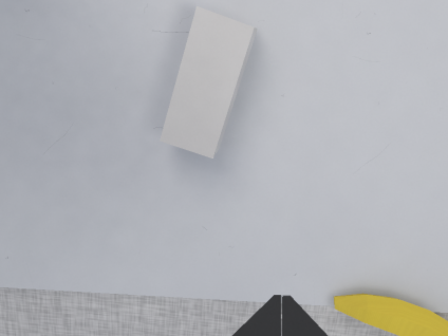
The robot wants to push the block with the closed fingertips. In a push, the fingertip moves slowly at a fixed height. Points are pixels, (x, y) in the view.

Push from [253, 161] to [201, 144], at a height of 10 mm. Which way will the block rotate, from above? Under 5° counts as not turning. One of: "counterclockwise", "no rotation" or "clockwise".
clockwise
